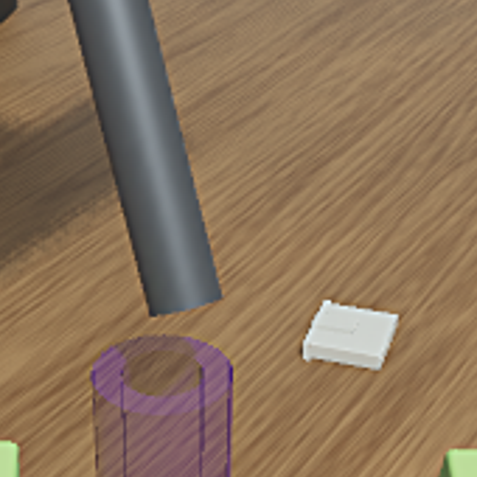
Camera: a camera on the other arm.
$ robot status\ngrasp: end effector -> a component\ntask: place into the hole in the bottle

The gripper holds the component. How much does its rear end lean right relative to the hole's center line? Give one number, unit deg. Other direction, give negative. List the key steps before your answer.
Leading end at [186, 306]
20 mm back along its center line: [127, 77]
If it were straight, that would be at [186, 88]
The difference has a component of 59.2 px left
At about 12.25 px/mm, that's 59.2 / 12.25 = 4.8 mm
Its rear end leans asin(4.8 / 20) = 14° that way, so its leading end points right
Answer: -14
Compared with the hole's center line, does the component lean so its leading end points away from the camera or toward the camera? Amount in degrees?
toward, 26°
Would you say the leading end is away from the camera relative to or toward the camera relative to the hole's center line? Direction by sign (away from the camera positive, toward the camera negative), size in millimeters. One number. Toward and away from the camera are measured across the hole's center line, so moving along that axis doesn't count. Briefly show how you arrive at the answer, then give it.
Leading end at [186, 306], hole at [162, 373]
Gap along the axis ≈ 9.1 mm
Pushed straight in, it lands at [186, 391]
Its miss has a component of 19.0 px toward the camera
Scale that way ≈ 6.17 px/mm
Offset = 19.0 / 6.17 = 3.1 mm
Answer: -3.1
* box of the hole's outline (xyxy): [121, 350, 203, 396]
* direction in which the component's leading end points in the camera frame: [0.24, 0.95, 0.20]
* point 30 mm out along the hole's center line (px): [158, 63]
